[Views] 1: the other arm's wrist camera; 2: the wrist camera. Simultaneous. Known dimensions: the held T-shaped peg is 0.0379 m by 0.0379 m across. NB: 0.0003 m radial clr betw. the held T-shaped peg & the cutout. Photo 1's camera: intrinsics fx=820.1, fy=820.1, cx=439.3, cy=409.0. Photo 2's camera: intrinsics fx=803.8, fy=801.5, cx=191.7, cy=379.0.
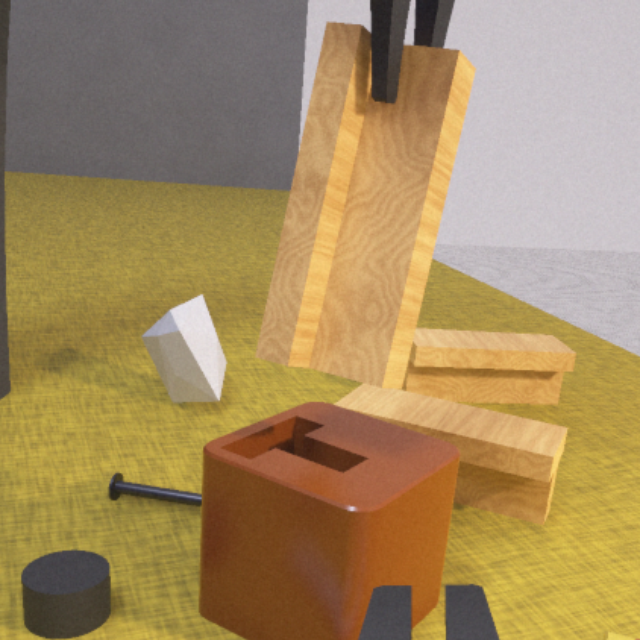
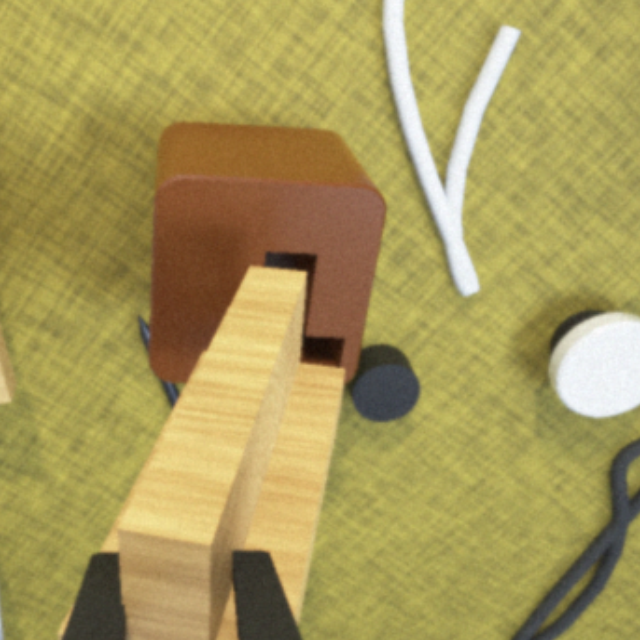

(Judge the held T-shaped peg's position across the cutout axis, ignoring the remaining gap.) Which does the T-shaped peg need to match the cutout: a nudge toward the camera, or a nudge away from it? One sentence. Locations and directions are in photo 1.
It needs a nudge toward the camera.
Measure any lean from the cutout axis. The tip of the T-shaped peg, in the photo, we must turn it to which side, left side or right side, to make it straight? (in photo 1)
right
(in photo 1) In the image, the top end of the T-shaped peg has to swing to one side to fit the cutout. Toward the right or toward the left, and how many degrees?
Toward the left, 8°
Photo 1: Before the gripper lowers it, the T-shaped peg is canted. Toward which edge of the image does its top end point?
Right
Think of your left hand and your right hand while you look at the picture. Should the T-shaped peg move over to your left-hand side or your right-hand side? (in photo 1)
It should move over to the left-hand side.
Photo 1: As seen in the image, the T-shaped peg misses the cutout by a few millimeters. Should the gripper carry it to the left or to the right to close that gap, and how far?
To the left, 8.3 mm
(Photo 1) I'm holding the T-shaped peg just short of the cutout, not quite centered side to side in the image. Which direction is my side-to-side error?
Rightward.
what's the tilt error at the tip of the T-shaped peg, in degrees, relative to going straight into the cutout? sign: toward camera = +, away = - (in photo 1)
+14°
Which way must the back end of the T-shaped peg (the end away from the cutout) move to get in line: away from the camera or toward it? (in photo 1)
Toward it
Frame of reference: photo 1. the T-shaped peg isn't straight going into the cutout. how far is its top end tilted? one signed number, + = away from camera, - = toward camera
+14°
